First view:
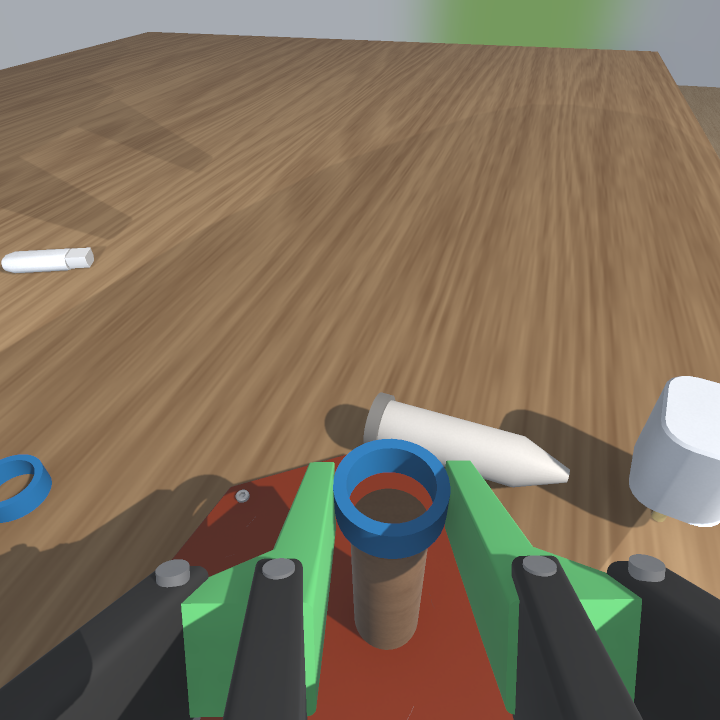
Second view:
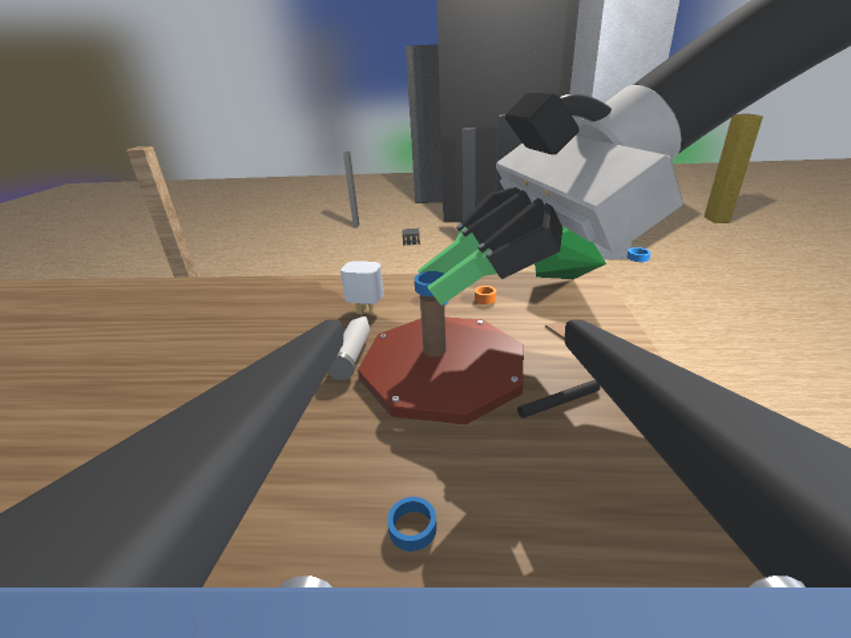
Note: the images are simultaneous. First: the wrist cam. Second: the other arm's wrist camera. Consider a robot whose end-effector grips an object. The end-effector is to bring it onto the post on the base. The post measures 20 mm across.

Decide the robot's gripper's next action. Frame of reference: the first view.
It's lined up and straight, so slide it straight on.

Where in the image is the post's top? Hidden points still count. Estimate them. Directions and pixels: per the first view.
[389, 522]

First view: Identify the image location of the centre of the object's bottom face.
[390, 507]

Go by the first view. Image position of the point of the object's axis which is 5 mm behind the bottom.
[390, 494]

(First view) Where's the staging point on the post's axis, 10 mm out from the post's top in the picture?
[390, 498]

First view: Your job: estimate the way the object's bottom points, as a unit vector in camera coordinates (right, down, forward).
[0.01, 0.76, 0.65]

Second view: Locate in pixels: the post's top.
[432, 295]

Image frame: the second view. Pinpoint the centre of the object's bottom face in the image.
[431, 288]

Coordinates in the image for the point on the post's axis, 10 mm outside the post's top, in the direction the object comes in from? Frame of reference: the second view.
[431, 284]

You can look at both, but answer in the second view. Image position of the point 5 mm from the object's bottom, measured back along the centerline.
[431, 283]

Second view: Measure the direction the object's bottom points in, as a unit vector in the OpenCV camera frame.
[0.04, 0.87, 0.50]

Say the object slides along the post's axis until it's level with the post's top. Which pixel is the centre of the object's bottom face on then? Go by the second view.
[431, 295]

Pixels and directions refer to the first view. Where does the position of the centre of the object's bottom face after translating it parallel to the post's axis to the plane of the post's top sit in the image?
[389, 521]
